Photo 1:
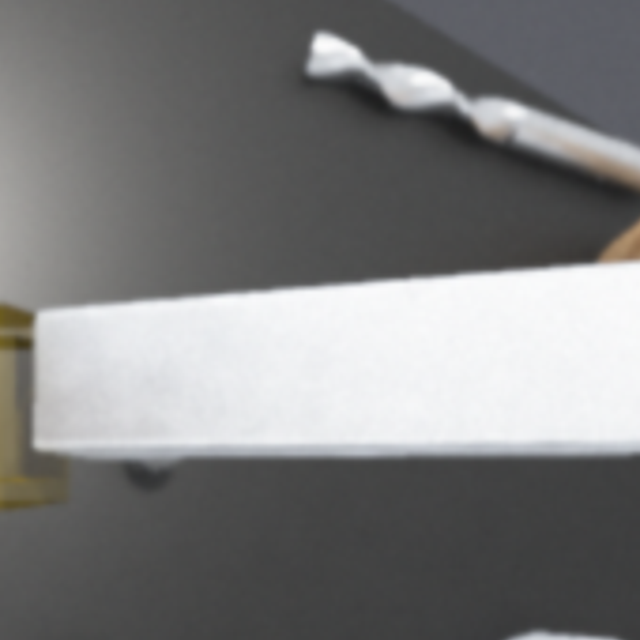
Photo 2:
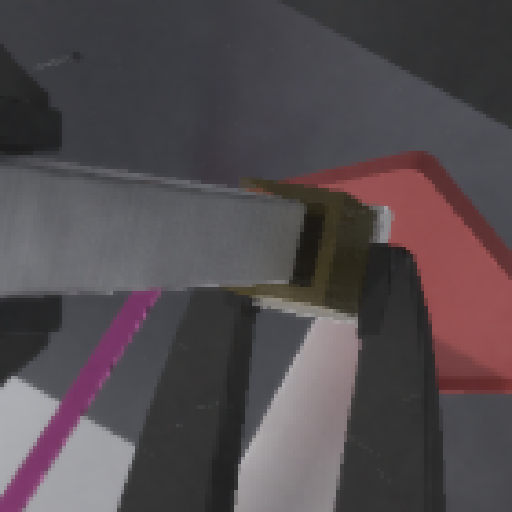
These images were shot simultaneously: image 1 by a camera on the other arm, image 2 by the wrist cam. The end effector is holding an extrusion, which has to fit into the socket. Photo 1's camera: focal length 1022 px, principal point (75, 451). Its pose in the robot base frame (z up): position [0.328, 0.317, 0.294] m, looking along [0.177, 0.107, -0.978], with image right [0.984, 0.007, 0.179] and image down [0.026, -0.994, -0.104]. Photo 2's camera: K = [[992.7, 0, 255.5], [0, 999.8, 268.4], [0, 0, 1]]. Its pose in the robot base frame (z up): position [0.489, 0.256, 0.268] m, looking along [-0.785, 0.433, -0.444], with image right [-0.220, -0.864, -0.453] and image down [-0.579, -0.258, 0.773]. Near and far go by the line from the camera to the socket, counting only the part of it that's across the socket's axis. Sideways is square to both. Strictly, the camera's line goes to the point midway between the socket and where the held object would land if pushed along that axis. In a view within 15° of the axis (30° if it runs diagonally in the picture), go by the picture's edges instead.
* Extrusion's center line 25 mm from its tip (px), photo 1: (285, 378)
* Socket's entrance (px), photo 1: (40, 410)
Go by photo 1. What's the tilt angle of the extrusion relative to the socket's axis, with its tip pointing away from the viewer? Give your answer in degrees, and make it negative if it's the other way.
+8
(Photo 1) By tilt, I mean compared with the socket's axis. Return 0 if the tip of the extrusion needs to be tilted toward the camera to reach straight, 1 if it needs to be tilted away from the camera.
0
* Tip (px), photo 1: (67, 387)
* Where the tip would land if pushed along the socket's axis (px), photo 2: (268, 238)
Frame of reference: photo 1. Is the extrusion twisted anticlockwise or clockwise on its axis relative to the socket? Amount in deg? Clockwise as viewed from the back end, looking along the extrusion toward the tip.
4° clockwise
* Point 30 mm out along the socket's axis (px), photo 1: (308, 407)
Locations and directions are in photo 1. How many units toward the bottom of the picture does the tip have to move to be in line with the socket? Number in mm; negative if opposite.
+2.6
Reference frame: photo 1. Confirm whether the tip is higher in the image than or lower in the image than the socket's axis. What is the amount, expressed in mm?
2.6 mm higher
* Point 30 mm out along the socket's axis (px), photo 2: (212, 209)
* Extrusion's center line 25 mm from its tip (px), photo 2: (198, 231)
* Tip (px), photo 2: (261, 235)
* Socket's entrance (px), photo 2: (280, 240)
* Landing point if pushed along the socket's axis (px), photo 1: (40, 388)
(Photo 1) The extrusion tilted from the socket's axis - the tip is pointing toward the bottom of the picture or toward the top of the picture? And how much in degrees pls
1° down
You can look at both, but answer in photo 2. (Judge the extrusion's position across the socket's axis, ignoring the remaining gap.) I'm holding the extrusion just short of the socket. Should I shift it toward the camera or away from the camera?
I should shift it toward the camera.
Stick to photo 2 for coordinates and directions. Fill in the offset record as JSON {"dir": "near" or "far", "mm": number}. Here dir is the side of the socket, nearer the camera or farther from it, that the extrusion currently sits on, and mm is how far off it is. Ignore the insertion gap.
{"dir": "far", "mm": 2.5}
